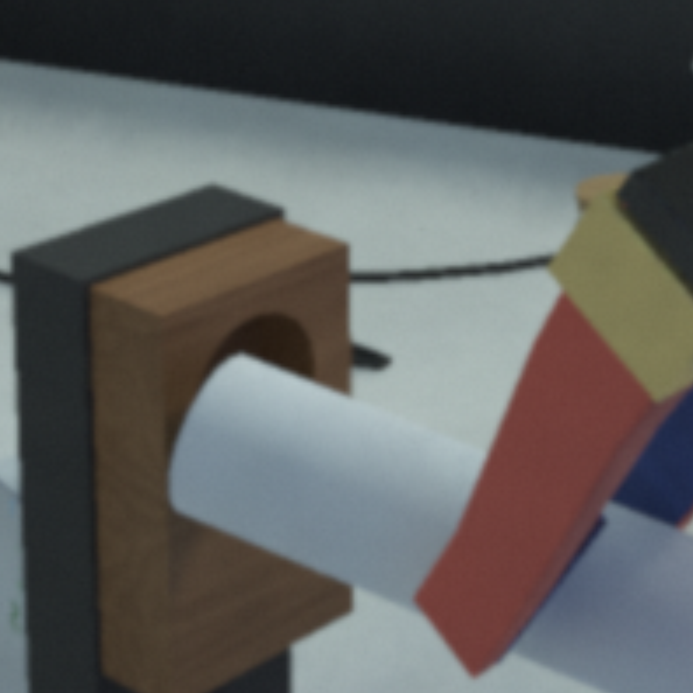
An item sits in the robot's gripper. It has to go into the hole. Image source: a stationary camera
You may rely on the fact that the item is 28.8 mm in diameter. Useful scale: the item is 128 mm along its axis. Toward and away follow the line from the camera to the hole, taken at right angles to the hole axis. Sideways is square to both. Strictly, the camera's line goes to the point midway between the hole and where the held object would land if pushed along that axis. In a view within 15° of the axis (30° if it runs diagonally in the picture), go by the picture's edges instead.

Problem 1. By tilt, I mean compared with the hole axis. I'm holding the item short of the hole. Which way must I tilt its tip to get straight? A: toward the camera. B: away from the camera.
B
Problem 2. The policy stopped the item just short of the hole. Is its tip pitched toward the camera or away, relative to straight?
Its tip is pitched toward the camera.
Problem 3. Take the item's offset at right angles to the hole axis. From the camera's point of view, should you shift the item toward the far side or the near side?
The far side
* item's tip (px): (213, 433)
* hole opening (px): (256, 391)
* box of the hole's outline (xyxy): [194, 312, 314, 470]
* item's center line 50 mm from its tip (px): (464, 537)
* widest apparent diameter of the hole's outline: 166 px
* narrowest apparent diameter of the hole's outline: 108 px
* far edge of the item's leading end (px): (240, 444)
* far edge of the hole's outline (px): (304, 413)
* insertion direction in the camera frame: [-0.77, -0.14, 0.62]
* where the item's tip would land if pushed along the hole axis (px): (193, 424)
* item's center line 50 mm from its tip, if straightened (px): (416, 523)
